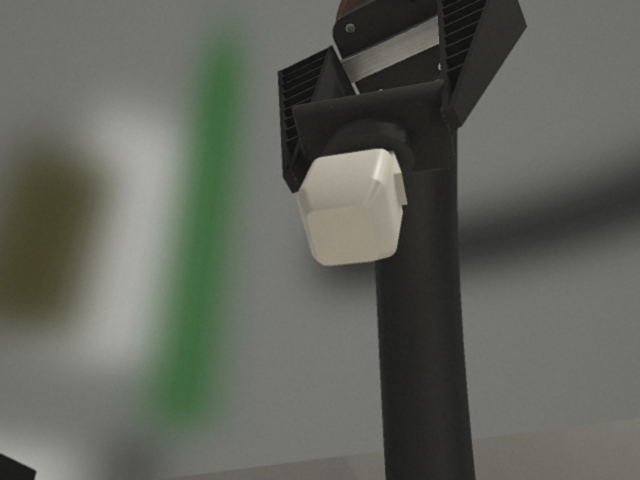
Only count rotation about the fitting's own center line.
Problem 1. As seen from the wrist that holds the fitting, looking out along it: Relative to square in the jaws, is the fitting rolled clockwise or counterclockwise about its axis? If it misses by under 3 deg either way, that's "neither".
Counterclockwise
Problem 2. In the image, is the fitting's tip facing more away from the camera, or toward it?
Toward
